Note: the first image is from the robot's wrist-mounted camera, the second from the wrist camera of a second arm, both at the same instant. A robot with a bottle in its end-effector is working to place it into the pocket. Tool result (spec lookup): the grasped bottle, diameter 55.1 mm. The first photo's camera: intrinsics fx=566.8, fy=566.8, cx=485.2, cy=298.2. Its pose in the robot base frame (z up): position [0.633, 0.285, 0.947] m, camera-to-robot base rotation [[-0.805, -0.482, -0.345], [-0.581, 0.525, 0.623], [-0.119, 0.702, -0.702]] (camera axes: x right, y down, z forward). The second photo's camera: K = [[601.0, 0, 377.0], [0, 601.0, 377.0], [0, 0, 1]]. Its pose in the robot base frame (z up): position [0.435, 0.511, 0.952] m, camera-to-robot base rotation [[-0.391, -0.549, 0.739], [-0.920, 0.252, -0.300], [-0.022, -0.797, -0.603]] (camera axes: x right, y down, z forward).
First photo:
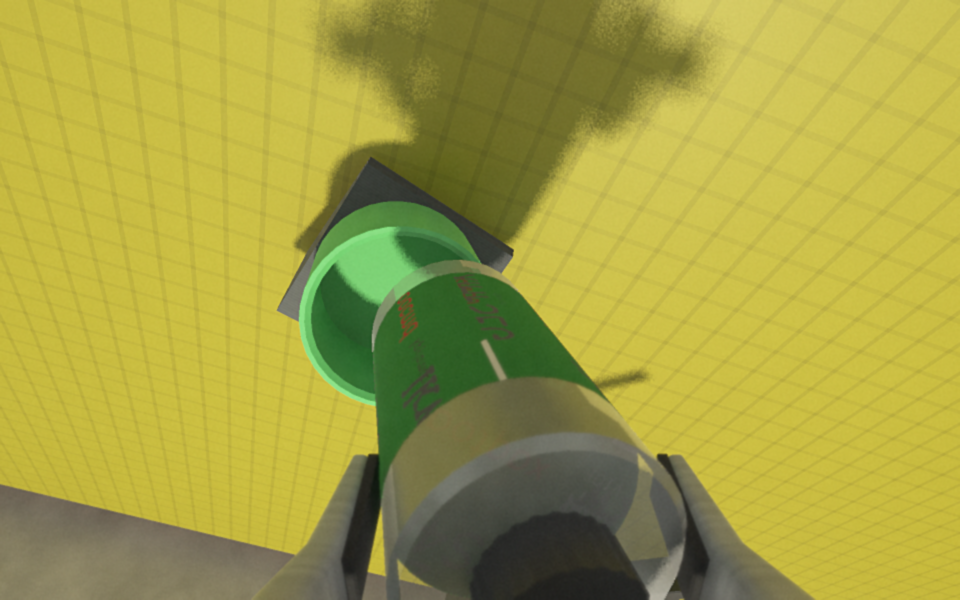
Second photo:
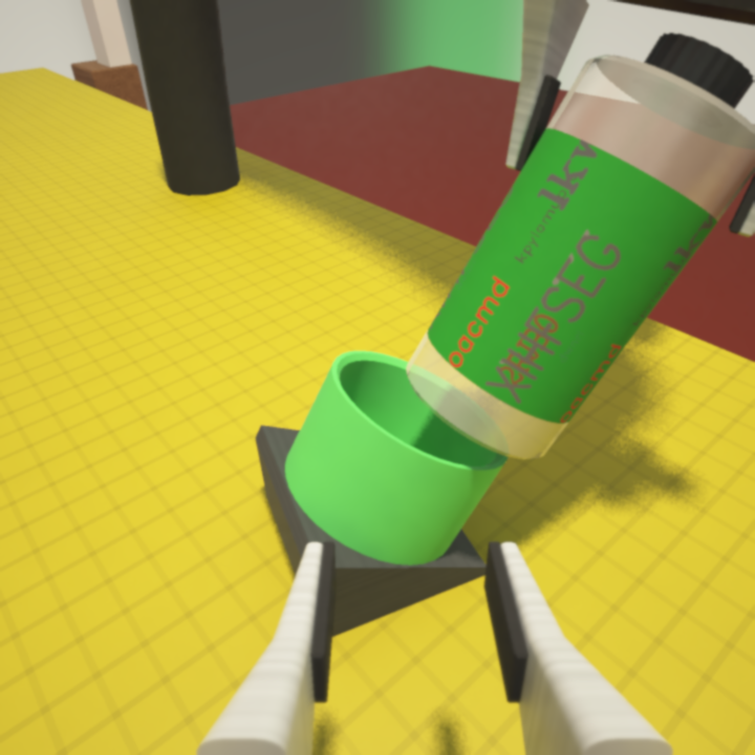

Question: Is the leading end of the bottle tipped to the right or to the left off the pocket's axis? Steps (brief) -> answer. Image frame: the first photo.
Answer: Leading end at [452, 334]
50 mm back along its center line: [481, 407]
If it were straight, that would be at [476, 411]
The difference has a component of 5.7 px to the right
At about 3.74 px/mm, that's 5.7 / 3.74 = 1.5 mm
Its back end leans asin(1.5 / 50) = 2° that way, so its leading end points to the left
=> Left

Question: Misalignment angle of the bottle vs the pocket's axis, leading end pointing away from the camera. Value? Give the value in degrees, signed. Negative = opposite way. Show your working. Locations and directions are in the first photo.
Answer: Leading end at [452, 334]
50 mm back along its center line: [481, 407]
If it were straight, that would be at [476, 411]
The difference has a component of 3.1 px nearer to the camera
At about 3.19 px/mm, that's 3.1 / 3.19 = 1.0 mm
Its back end leans asin(1.0 / 50) = 1° that way, so its leading end points further from the camera
=> 1

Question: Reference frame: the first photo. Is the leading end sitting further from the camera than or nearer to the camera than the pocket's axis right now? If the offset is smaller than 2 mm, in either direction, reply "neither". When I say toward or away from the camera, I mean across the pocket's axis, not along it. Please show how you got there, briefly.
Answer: The first photo: leading end at [452, 334], pocket at [401, 322]
The second photo: leading end at [474, 409], pocket at [422, 404]
Let g be the gap along the axis, d the offset away from the first photo's camera, and s the offset to the right in the first photo
s ≈ 16.5 mm
In the first photo it looks 6.2 mm out along the axis: 0.4 g + 0.91 d - 0.09 s = 6.2
In the second photo it looks 7.4 mm out along the axis: 0.92 g - 0.38 d - 0.03 s = 7.4
Solving: g = 10.2 mm, d = 4.0 mm
=> Further

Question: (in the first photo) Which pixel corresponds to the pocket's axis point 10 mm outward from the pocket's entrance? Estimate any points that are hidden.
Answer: [403, 334]

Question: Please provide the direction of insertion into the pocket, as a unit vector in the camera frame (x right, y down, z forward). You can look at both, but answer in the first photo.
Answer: [-0.18, -0.35, 0.92]

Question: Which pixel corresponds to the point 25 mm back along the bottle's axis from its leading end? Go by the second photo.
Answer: [513, 349]

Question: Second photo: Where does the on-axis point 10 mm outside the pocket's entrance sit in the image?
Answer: [435, 382]

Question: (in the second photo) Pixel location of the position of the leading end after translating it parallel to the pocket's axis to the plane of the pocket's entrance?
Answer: [459, 432]

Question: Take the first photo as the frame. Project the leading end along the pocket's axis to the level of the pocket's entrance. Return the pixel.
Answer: [448, 323]
